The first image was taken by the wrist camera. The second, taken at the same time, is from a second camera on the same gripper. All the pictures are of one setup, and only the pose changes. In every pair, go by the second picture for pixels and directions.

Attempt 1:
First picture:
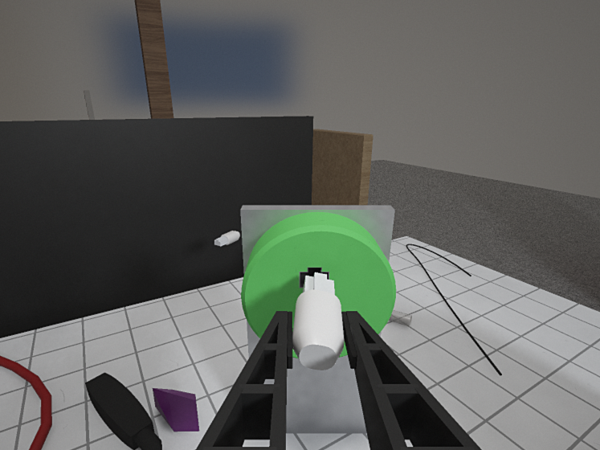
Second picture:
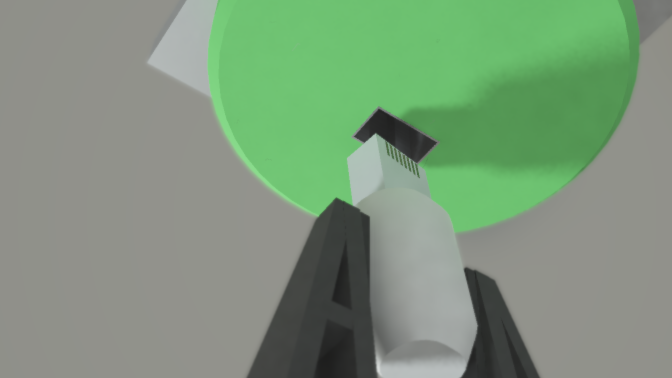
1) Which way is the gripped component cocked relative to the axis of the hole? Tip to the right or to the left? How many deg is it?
Left, 6 degrees
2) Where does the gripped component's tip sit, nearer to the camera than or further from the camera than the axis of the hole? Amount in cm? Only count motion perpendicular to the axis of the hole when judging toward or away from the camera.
0.00 cm
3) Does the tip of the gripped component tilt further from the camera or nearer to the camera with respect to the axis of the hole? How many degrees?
0 degrees
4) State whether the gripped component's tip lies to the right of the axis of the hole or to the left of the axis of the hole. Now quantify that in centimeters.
Left, 0.17 cm
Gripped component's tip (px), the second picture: [386, 163]
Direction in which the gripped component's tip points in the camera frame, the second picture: [-0.10, -0.68, 0.73]

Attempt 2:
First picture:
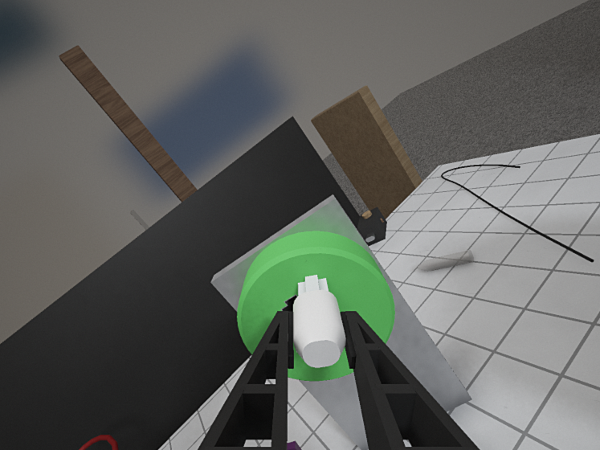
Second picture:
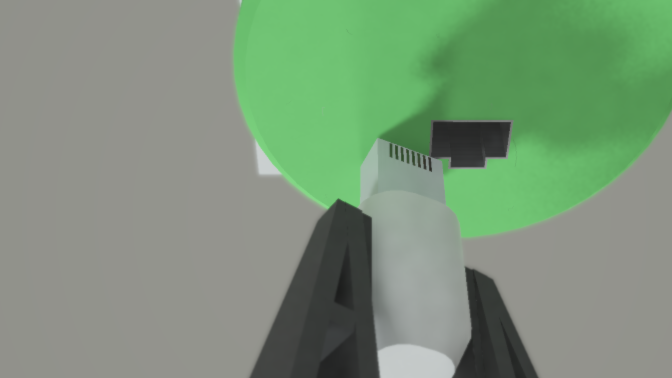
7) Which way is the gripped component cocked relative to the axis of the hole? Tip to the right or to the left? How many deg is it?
0 degrees
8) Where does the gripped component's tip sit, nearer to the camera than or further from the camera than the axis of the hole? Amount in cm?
Further, 0.34 cm
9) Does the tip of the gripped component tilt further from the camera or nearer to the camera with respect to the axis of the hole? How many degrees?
0 degrees
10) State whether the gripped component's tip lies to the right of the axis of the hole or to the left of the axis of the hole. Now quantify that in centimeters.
Left, 1.14 cm
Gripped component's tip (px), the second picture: [401, 162]
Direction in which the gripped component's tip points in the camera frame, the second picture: [0.00, -0.69, 0.73]

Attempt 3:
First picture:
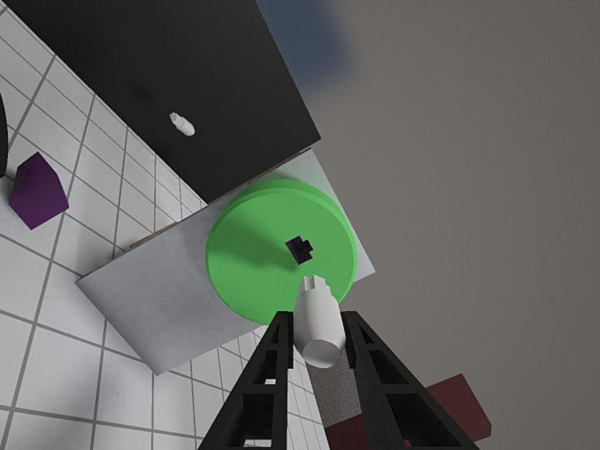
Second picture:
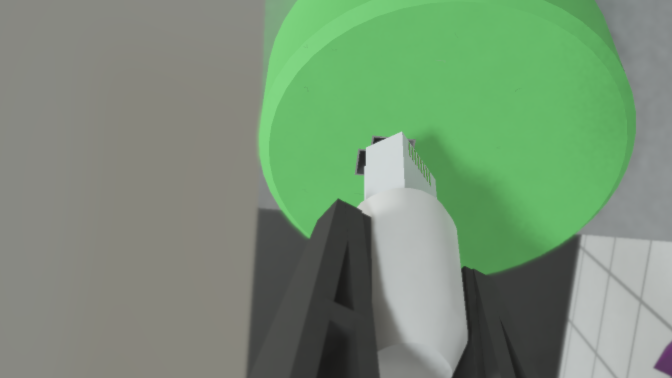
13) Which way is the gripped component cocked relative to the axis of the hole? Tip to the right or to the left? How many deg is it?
0 degrees
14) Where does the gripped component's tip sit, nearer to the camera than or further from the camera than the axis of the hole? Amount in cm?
Nearer, 1.20 cm
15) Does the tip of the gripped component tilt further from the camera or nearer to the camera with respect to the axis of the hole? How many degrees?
0 degrees
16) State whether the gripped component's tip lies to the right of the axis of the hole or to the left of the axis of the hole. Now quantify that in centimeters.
Right, 0.20 cm
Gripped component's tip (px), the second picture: [401, 162]
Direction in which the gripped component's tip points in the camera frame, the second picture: [0.00, -0.69, 0.73]

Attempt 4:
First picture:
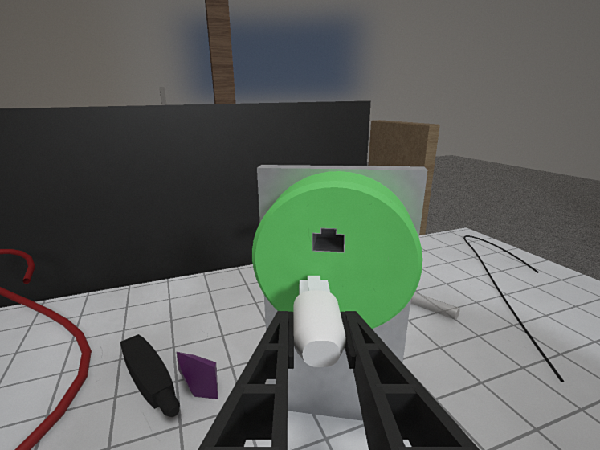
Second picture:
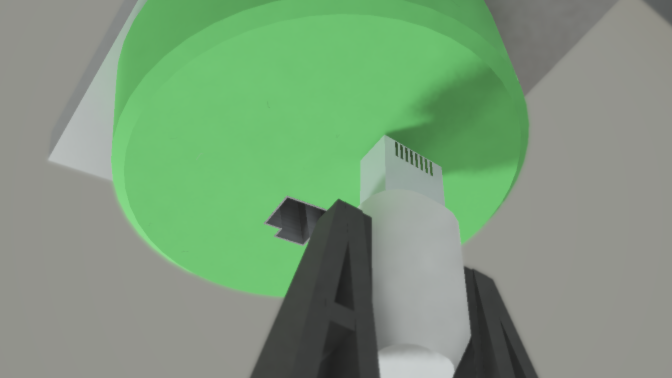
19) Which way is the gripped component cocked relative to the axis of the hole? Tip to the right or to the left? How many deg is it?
Right, 8 degrees
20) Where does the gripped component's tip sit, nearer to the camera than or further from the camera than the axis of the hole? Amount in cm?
Nearer, 1.10 cm
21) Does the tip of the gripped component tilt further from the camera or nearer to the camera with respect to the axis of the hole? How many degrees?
Further, 6 degrees
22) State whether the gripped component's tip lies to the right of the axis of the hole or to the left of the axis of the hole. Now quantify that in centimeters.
Right, 1.74 cm
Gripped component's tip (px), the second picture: [401, 162]
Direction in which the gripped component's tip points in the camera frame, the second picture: [0.00, -0.69, 0.73]

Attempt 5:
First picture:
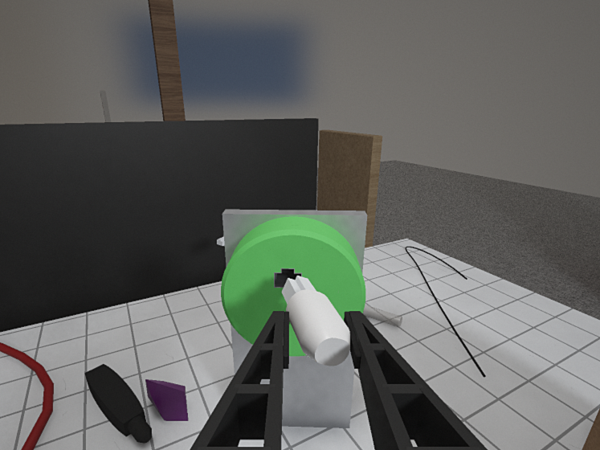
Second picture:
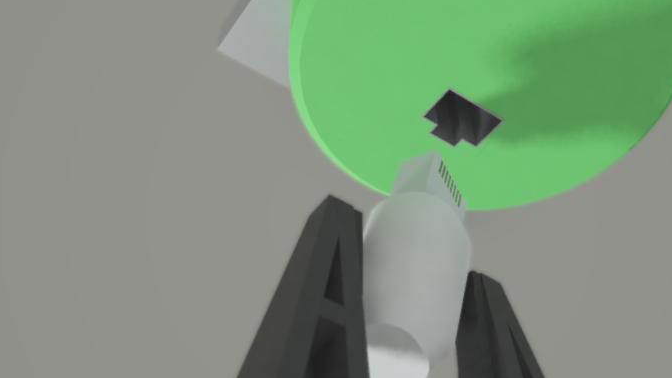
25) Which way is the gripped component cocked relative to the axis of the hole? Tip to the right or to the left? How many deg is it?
Right, 12 degrees
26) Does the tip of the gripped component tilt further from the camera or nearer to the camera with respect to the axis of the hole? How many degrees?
Further, 12 degrees
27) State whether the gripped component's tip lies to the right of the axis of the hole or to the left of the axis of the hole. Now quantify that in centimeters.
Left, 0.65 cm
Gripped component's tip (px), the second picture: [434, 182]
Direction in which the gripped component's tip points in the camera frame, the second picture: [0.20, -0.57, 0.80]

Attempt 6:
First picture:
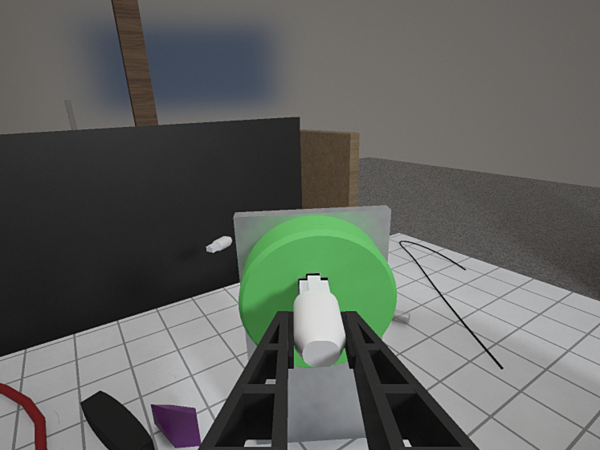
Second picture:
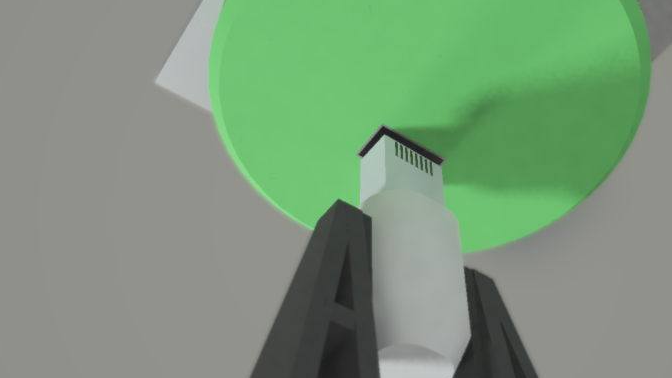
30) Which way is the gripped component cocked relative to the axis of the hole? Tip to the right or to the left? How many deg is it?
Left, 2 degrees
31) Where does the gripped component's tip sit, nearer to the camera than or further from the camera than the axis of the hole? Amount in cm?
Further, 0.01 cm
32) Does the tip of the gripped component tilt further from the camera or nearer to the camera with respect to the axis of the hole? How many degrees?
Nearer, 1 degree
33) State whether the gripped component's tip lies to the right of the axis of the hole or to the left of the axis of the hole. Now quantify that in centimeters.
0.00 cm
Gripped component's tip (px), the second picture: [401, 162]
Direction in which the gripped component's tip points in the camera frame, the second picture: [0.00, -0.69, 0.73]
